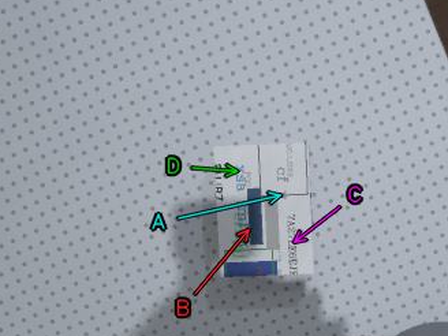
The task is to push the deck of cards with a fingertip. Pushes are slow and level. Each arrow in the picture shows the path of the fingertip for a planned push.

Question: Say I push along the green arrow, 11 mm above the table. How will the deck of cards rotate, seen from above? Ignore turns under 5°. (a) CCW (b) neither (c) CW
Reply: c
